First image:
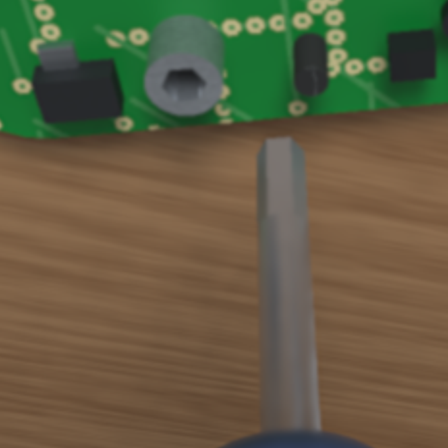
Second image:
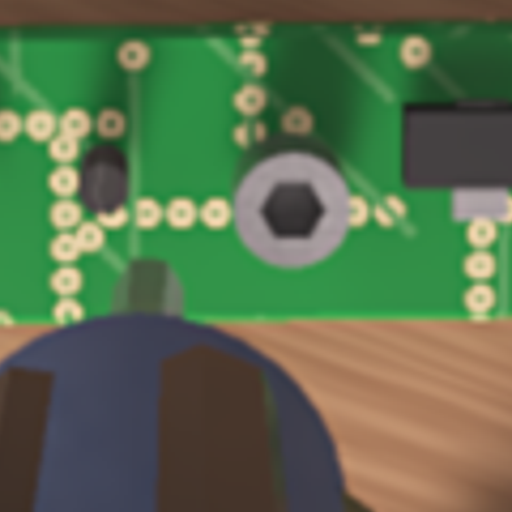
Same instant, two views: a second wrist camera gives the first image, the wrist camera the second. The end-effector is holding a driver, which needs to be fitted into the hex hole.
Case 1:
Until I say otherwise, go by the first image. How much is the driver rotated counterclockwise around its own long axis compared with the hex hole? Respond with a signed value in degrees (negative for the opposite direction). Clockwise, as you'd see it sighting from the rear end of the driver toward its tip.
-1

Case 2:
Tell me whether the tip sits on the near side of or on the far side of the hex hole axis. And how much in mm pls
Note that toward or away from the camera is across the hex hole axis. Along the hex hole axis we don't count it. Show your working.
The first image: tip at (280, 152), hex hole at (183, 85)
The second image: tip at (148, 287), hex hole at (292, 210)
Let g be the gap along the axis, d the offset away from the first image's camera, and s the offset to the right in the first image
s ≈ 9.5 mm
In the first image it looks 5.2 mm out along the axis: 0.63 g + 0.78 d - 0.05 s = 5.2
In the second image it looks 2.7 mm out along the axis: 0.27 g - 0.89 d - 0.37 s = 2.7
Solving: g = 12.8 mm, d = -3.1 mm
Final answer: 3.1 mm to the near side

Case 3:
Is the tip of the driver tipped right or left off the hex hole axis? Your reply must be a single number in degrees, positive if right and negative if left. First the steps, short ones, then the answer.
Tip at (280, 152)
20 mm back along its center line: (286, 321)
If it were straight, that would be at (281, 320)
The difference has a component of 4.9 px right
At about 12.45 px/mm, that's 4.9 / 12.45 = 0.4 mm
Its rear end leans asin(0.4 / 20) = 1° that way, so its tip points left
Final answer: -1
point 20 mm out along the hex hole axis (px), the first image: (172, 226)
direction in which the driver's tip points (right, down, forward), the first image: [-0.02, -0.75, 0.66]
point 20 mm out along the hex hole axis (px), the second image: (312, 299)
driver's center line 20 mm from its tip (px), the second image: (143, 390)
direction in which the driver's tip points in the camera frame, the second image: [0.02, -0.25, 0.97]
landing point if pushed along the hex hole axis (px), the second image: (147, 231)
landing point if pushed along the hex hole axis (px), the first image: (279, 65)

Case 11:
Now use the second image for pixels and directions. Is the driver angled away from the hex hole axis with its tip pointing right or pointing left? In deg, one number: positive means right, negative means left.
1
